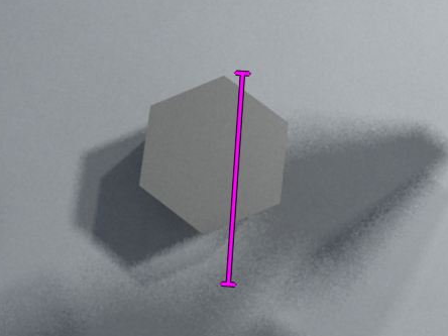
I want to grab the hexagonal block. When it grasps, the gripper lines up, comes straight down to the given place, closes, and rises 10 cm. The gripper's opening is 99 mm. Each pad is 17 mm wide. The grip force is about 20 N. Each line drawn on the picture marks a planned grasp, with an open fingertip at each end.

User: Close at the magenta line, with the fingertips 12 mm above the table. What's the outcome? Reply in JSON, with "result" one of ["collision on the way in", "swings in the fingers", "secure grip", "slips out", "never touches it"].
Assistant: {"result": "secure grip"}
